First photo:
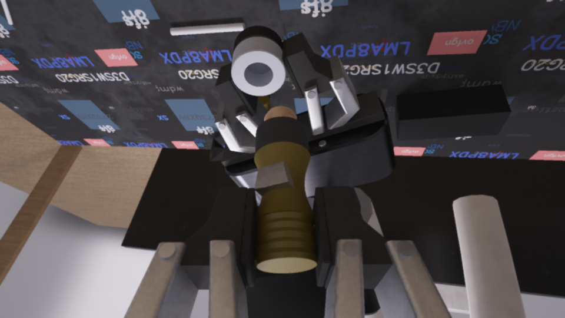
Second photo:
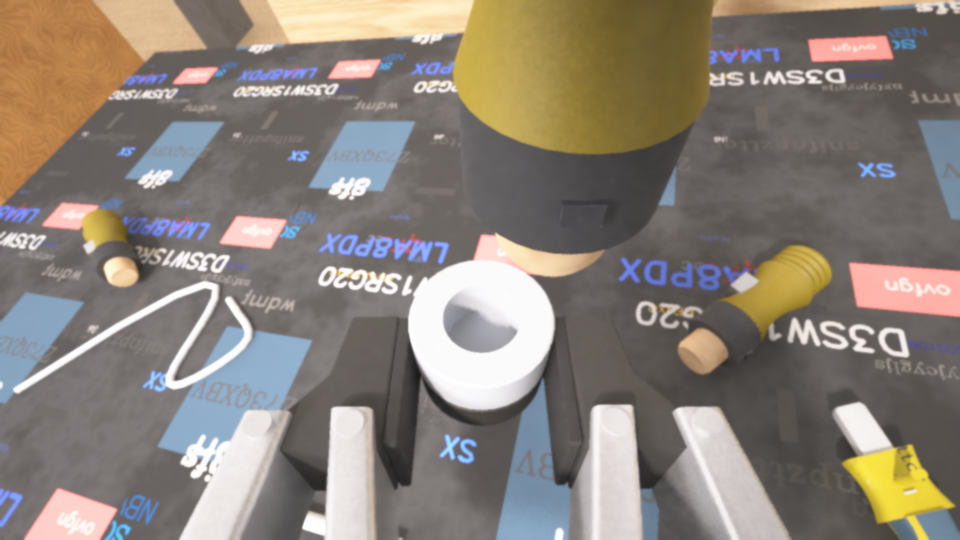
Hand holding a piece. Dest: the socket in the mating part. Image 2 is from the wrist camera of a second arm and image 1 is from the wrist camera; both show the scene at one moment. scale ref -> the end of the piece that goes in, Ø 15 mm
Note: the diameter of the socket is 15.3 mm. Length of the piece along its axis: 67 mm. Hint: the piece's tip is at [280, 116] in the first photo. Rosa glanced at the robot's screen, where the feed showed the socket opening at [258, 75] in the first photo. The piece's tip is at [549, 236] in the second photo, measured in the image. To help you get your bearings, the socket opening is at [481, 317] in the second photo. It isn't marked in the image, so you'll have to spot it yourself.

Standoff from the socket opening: 29.8 mm
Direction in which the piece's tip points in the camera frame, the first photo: [-0.03, -0.83, 0.56]
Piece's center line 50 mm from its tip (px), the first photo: [284, 217]
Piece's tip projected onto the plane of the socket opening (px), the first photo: [278, 75]
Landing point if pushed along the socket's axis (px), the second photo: [531, 338]
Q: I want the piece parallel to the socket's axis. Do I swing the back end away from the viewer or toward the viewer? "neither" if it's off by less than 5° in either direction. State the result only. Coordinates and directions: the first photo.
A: neither
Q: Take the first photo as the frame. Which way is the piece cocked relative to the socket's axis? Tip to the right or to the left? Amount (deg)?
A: 0°
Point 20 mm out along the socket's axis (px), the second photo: [481, 254]
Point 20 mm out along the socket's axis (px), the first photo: [258, 101]
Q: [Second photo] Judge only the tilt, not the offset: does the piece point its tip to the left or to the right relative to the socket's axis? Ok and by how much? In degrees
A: 0°
